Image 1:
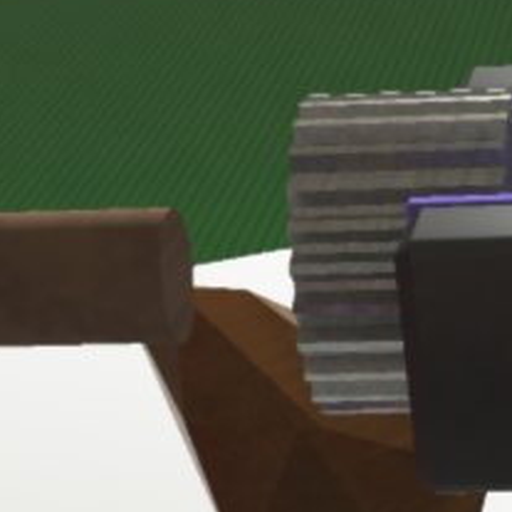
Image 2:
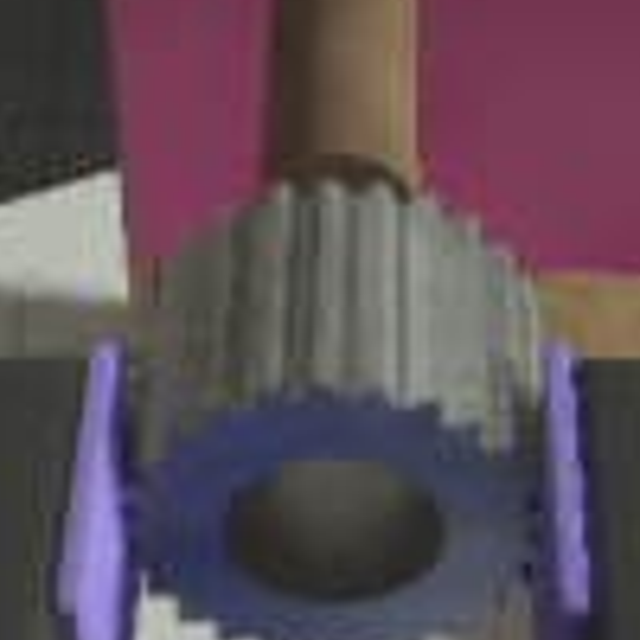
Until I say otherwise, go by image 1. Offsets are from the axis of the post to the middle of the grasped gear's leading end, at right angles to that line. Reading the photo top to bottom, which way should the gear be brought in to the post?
Toward the bottom

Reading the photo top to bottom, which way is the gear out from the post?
Toward the top

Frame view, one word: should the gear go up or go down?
down
